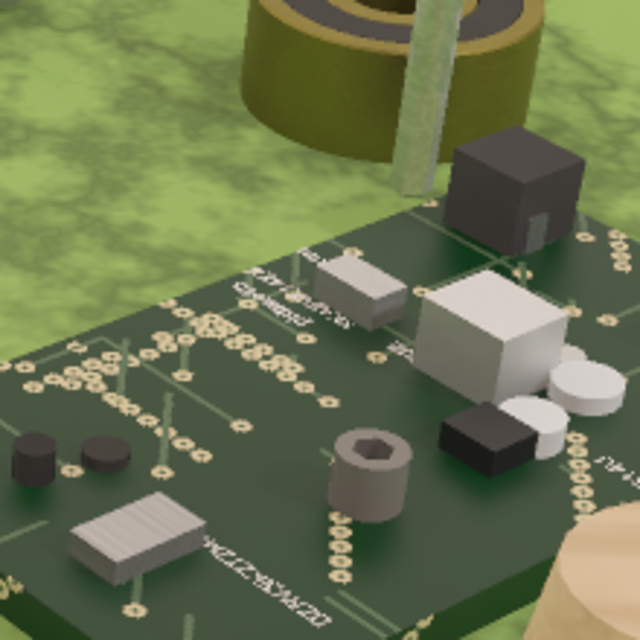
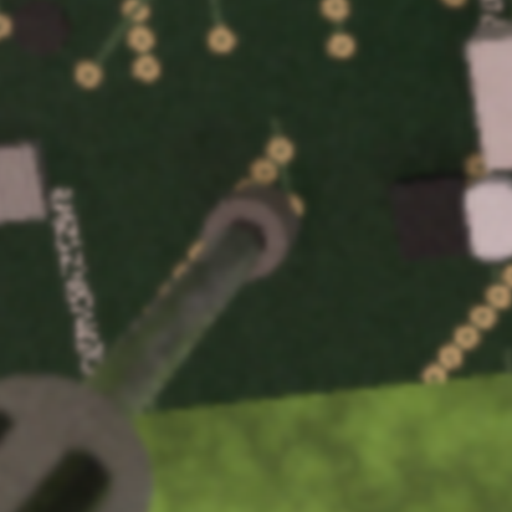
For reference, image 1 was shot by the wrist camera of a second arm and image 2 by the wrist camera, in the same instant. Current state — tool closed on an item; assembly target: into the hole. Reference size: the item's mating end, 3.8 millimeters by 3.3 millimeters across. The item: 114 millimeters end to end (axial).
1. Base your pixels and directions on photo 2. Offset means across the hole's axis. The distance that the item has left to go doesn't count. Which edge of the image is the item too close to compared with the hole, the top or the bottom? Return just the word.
top

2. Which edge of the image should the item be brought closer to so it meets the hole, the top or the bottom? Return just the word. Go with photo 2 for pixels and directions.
bottom

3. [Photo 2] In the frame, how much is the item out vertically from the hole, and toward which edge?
5.5 mm, toward the top edge

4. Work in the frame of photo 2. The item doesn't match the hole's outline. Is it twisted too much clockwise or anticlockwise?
clockwise

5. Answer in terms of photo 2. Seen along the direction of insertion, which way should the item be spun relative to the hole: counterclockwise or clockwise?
It should be spun counterclockwise.

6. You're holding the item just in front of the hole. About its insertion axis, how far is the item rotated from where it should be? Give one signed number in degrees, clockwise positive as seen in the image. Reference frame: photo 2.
+11°

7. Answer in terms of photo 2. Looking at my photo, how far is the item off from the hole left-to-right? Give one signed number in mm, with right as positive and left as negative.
+4.7 mm
